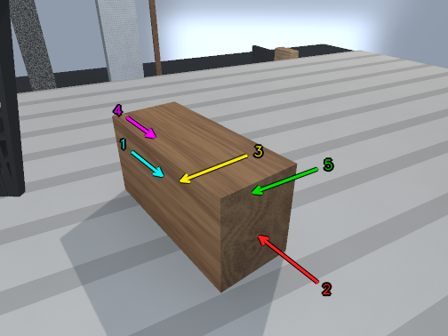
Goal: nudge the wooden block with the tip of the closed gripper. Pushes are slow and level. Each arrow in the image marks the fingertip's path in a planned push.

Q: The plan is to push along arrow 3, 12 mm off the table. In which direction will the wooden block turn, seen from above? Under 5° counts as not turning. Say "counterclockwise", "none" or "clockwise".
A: counterclockwise
